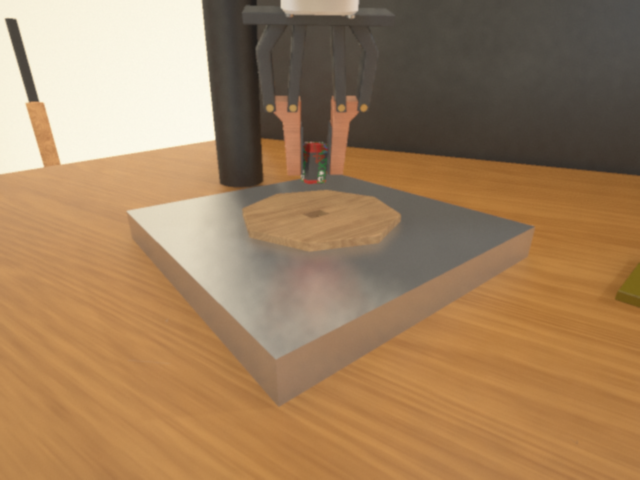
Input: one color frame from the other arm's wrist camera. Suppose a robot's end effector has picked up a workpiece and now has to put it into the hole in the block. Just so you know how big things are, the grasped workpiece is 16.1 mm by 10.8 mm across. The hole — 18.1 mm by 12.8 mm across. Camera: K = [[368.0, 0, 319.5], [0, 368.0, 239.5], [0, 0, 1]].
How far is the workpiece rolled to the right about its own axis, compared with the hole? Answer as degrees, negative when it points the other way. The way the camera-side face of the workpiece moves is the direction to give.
-7
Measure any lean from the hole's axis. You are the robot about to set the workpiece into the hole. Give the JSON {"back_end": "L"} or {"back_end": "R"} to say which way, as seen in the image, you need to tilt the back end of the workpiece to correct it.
{"back_end": "L"}
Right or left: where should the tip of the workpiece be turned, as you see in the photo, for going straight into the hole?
right
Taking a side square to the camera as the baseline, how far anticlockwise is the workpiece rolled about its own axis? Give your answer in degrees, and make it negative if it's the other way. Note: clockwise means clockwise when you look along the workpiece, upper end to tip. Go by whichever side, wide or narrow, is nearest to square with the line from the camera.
+32
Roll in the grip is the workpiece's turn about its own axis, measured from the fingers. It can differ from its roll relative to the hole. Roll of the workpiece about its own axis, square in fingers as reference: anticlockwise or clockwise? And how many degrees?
Anticlockwise, 27°
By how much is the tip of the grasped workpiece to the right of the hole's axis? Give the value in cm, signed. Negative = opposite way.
-0.2
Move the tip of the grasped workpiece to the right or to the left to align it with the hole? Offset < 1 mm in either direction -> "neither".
Right
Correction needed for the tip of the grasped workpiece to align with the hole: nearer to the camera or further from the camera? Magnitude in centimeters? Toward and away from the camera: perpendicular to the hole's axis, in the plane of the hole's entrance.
Can't tell exactly from this view: somewhere between 0.7 cm nearer and 0.3 cm further. I'd look again from closer, or from another side.
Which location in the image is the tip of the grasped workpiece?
[313, 182]
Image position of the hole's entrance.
[315, 213]
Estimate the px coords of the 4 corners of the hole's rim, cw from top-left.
[302, 214], [319, 209], [329, 213], [311, 218]
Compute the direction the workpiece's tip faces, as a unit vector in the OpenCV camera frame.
[-0.09, 0.93, 0.36]
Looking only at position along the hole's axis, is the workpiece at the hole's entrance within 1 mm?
No
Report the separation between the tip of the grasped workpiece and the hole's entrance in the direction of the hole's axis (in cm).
2.6 cm
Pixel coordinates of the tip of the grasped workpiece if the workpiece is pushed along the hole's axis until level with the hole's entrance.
[313, 214]
